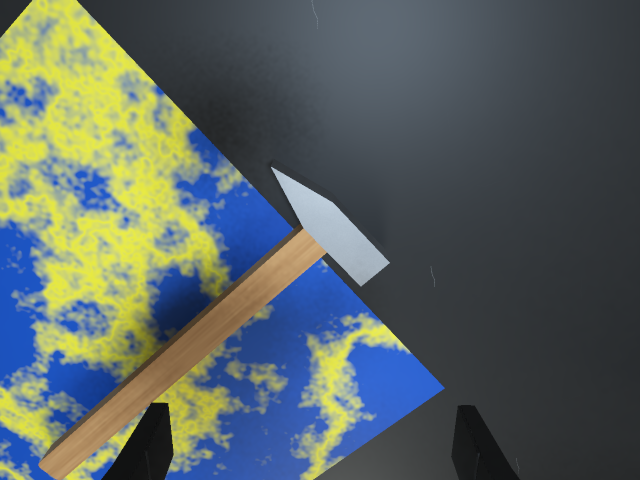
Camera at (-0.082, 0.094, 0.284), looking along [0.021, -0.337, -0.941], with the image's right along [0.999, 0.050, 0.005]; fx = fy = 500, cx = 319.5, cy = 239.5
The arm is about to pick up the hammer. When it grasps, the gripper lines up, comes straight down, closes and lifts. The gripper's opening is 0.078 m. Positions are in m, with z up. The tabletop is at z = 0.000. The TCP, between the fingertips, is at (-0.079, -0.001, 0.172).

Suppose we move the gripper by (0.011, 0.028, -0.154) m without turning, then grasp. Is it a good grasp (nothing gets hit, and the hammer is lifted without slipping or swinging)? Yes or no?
Yes

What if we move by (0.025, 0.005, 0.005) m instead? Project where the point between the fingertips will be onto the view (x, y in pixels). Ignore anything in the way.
(409, 432)

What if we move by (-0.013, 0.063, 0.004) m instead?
(269, 214)
